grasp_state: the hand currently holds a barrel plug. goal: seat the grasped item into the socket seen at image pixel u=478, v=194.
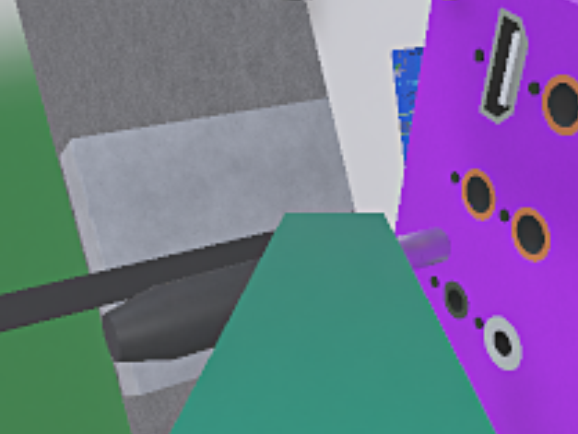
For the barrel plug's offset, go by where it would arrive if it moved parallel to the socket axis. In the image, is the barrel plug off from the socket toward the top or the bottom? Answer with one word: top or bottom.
bottom

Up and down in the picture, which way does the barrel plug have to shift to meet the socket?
Up

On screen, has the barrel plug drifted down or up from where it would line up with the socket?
Down
